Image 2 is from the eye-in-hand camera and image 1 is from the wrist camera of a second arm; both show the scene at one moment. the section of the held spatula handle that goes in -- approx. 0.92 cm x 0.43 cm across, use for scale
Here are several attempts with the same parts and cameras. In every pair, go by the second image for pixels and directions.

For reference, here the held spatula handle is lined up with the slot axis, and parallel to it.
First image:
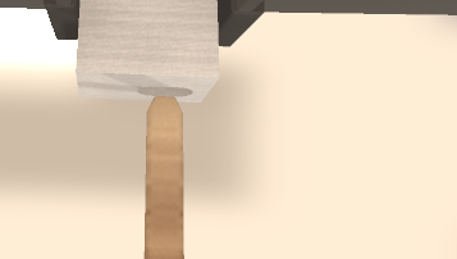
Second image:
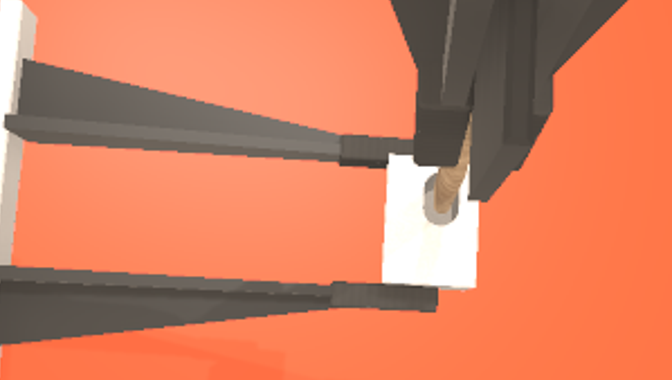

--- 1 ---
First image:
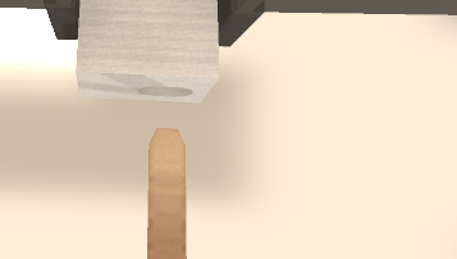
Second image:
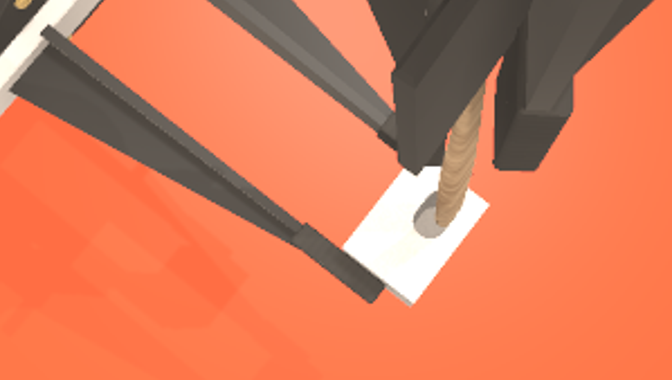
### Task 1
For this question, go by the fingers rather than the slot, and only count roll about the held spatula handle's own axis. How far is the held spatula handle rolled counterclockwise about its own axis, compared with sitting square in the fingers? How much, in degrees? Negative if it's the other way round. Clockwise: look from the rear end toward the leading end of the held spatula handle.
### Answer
-32

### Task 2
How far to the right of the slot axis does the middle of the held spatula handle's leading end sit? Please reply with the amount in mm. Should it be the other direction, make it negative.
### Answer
3

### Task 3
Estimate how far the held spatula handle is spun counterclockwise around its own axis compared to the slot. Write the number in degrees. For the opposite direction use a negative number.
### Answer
3

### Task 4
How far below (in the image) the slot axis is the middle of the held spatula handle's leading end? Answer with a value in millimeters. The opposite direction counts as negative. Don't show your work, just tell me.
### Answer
1

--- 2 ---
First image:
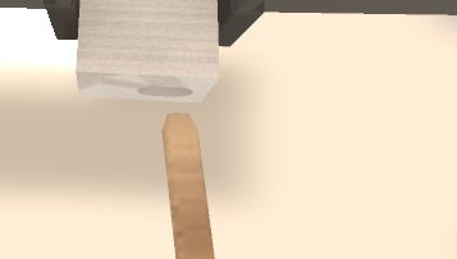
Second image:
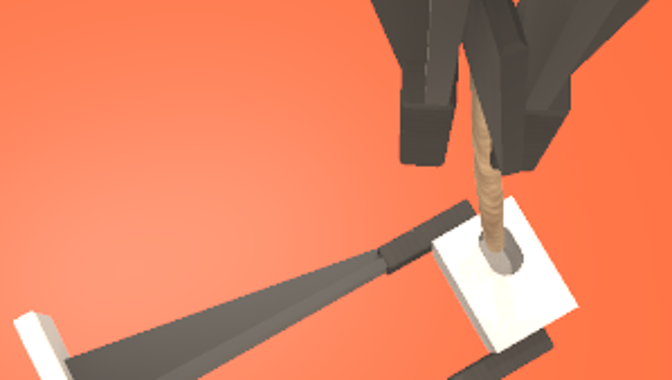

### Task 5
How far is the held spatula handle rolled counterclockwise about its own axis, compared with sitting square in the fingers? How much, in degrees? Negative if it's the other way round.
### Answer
18

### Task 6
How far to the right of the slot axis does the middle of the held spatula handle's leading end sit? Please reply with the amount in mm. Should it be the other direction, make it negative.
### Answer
-2

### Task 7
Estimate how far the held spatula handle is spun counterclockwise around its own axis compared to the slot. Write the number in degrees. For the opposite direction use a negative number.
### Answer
-15

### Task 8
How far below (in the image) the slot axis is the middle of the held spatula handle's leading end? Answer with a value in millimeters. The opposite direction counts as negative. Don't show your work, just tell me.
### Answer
-2

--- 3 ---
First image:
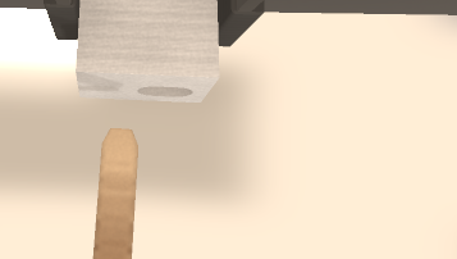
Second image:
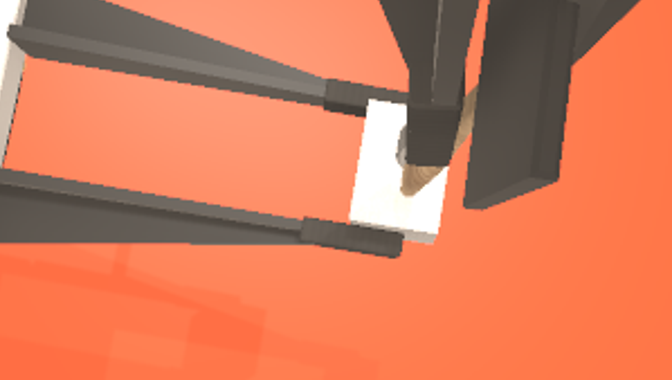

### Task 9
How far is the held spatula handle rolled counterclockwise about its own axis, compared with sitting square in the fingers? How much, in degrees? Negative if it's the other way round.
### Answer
-4

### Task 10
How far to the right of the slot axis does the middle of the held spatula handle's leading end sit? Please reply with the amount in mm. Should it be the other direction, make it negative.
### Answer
-2

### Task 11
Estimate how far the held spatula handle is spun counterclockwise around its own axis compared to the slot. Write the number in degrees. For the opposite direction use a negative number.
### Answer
2

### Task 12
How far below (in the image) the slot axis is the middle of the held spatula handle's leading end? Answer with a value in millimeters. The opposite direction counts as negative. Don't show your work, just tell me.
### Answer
11
